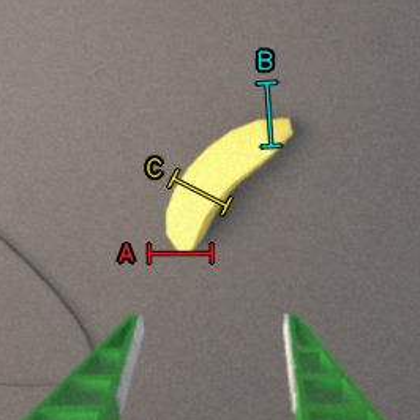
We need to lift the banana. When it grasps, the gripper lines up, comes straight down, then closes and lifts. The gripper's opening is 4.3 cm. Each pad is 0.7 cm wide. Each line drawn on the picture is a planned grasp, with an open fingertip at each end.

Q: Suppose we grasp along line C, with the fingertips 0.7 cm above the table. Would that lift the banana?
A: Yes
